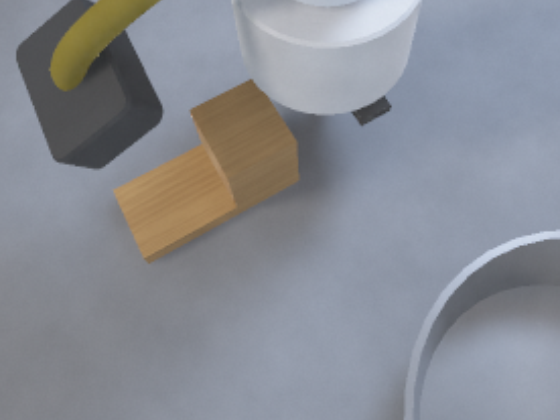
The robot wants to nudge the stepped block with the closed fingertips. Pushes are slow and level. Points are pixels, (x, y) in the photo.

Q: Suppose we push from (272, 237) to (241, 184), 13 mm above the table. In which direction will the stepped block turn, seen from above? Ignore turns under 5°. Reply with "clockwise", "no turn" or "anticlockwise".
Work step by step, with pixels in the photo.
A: In the photo, it goes mostly up.
The center of mass is at (230, 160). Projected to the push's height, it's at (232, 166).
The push's line passes through the center of mass.
Pushing up, through the center of mass, slides it with almost no turn.
Answer: no turn
